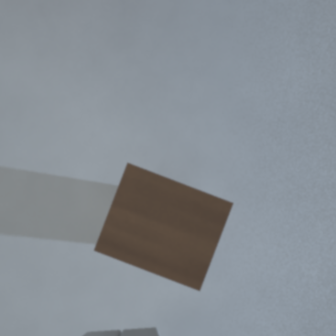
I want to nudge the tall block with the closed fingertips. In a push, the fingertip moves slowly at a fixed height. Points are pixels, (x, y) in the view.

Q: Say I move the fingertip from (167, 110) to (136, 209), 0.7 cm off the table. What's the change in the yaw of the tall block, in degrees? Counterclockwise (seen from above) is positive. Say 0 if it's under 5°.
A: 25
